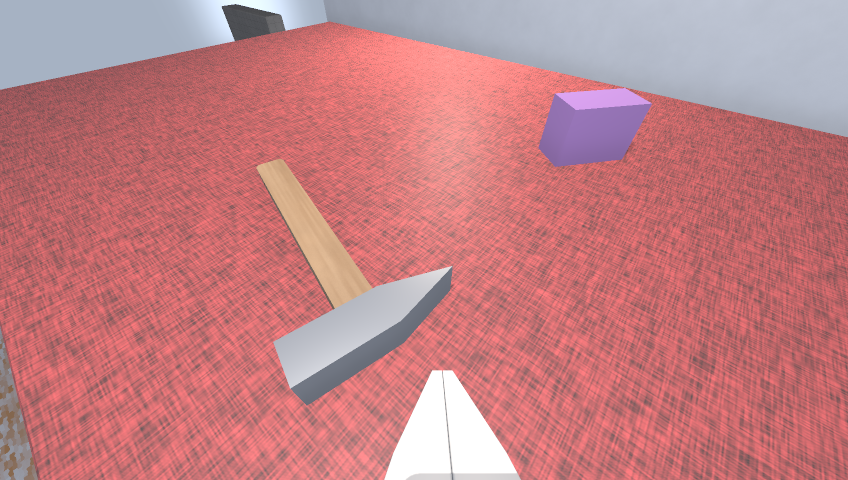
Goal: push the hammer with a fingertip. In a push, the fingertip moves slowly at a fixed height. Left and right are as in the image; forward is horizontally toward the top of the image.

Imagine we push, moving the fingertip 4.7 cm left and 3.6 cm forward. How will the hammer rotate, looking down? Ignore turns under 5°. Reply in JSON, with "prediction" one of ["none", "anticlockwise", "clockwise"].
{"prediction": "none"}

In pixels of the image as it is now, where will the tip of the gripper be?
(365, 319)

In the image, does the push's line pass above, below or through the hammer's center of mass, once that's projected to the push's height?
Through it

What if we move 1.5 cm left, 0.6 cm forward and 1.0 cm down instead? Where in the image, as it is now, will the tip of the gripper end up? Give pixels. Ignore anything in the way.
(414, 374)

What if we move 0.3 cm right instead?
(447, 379)
